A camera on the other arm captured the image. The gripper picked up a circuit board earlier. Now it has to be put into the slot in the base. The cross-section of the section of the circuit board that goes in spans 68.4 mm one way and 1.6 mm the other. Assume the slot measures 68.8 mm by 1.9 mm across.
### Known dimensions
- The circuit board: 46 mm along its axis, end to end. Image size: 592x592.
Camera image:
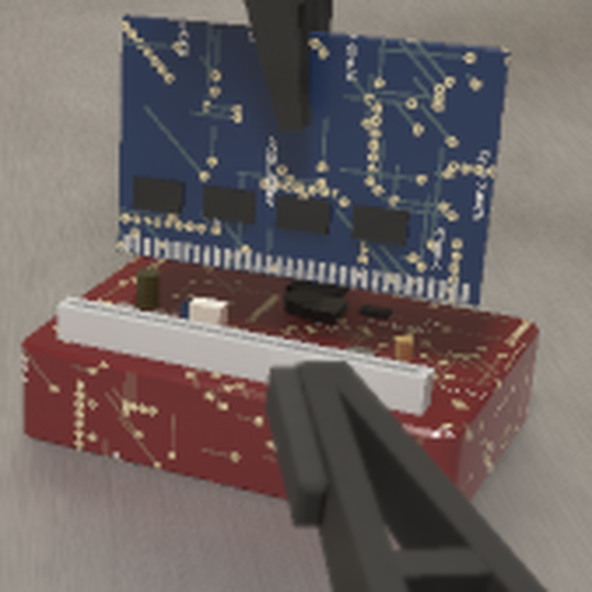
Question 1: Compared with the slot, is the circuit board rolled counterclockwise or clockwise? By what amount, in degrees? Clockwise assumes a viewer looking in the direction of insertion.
counterclockwise, 4°
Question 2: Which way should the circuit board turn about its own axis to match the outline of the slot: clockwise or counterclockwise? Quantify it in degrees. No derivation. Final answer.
clockwise, 4°
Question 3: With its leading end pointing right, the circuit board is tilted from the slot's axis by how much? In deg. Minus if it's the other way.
0
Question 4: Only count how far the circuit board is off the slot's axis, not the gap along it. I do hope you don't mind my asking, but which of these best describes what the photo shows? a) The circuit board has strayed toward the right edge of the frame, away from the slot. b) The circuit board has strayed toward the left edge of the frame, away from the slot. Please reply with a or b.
a
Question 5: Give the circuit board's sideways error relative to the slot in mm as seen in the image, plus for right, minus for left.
+9.2 mm
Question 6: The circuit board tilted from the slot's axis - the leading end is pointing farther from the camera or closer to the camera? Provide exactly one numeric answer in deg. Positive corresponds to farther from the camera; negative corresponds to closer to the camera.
0
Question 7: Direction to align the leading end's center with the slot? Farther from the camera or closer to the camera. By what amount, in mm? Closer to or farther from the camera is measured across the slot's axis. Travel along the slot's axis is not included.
closer, 10.5 mm
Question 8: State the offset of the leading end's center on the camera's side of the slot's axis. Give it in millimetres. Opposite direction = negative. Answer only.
-10.5
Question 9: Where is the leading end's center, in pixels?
[291, 277]
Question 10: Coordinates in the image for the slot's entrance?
[236, 335]
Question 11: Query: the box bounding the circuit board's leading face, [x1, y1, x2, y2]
[124, 251, 472, 305]
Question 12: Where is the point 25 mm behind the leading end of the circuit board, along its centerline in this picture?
[300, 147]
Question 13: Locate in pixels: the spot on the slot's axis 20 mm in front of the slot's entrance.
[242, 232]
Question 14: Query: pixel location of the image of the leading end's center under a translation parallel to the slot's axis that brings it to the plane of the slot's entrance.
[288, 315]
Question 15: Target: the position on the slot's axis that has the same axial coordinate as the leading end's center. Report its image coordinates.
[238, 296]
